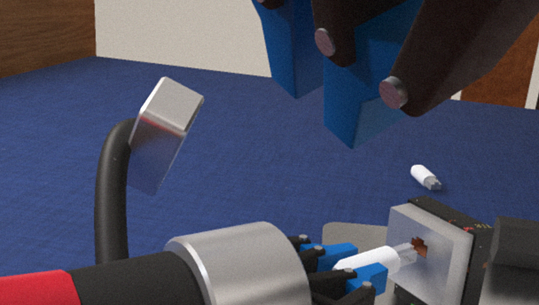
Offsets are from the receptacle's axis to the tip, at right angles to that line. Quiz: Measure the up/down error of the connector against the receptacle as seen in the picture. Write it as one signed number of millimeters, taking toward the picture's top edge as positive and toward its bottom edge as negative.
-1.2 mm
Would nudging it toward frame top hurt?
No
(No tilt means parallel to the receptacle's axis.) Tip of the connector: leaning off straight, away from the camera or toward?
Toward
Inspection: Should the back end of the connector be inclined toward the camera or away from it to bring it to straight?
The back end should be inclined 4° toward the camera.
